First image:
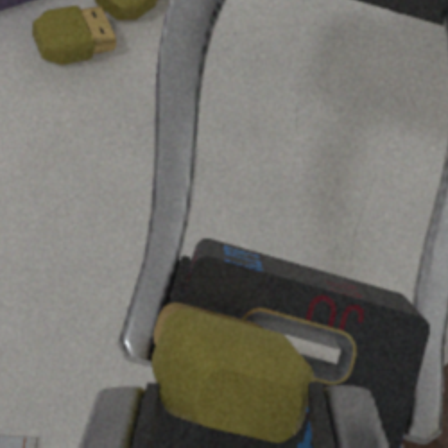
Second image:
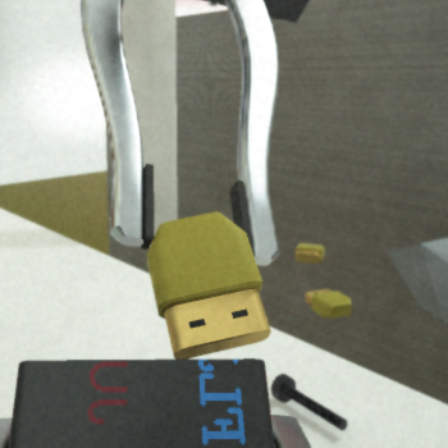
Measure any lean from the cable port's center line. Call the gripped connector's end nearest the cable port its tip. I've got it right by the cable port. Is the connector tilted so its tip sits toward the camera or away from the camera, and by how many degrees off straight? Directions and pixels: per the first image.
Tip toward the camera, 5°

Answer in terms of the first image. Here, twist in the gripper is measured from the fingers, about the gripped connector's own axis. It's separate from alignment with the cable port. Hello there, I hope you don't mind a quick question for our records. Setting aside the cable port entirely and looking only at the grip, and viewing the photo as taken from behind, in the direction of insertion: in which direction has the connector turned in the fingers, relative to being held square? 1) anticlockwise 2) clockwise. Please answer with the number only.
2

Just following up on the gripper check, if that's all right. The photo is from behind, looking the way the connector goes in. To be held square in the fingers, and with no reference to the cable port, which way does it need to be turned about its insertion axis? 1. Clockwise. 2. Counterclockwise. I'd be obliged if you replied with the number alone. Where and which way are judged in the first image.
2

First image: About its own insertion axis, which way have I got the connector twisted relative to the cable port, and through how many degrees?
Clockwise, through 2 degrees.

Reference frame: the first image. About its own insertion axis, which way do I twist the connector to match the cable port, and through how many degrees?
Counterclockwise, through 2 degrees.

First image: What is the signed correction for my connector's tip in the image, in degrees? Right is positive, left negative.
10°

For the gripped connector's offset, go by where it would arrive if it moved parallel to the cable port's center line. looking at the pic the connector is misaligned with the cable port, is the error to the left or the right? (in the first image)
to the left

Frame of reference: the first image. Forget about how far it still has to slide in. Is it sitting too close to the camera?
Yes

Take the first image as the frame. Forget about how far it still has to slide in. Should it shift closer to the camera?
No
